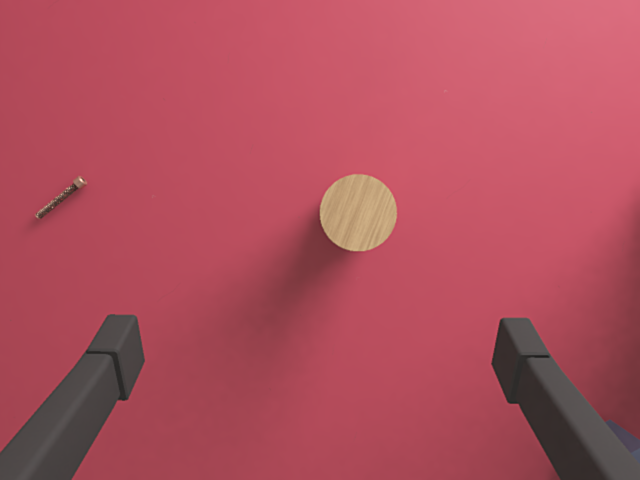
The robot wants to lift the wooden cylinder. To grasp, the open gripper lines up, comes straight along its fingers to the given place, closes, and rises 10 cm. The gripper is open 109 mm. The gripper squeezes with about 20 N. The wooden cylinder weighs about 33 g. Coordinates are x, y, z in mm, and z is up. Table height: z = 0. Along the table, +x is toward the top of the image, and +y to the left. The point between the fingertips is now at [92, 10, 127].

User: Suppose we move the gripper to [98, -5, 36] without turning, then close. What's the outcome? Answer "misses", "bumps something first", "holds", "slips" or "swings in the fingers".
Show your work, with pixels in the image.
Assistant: Open fingertips: [236, 282] and [465, 284]
Their height above the table: 36 mm
Way in: clear.
Between the pads: nothing. They close 12 mm to the side of it.
Answer: misses
